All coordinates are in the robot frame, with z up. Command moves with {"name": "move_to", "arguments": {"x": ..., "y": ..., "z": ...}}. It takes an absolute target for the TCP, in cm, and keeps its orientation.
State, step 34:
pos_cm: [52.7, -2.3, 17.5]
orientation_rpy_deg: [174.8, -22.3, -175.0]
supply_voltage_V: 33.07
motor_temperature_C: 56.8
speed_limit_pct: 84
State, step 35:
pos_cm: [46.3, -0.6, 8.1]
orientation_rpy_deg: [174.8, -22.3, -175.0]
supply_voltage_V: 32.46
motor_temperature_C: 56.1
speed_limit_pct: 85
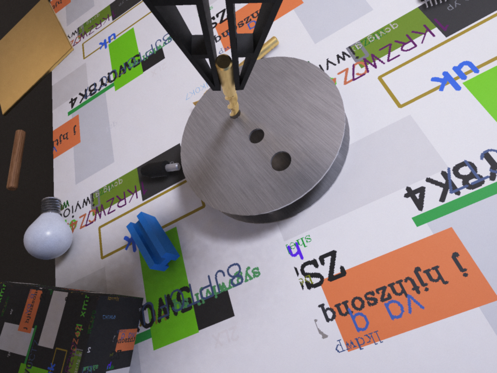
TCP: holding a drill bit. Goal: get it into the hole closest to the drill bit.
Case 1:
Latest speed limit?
85%

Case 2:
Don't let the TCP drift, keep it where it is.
{"name": "move_to", "arguments": {"x": 46.3, "y": -0.6, "z": 8.1}}

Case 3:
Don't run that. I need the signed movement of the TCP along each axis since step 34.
[-6.4, 1.7, -9.4]

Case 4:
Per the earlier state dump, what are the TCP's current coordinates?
[46.3, -0.6, 8.1]

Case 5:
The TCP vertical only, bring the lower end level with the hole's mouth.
{"name": "move_to", "arguments": {"x": 46.3, "y": -0.6, "z": 8.0}}
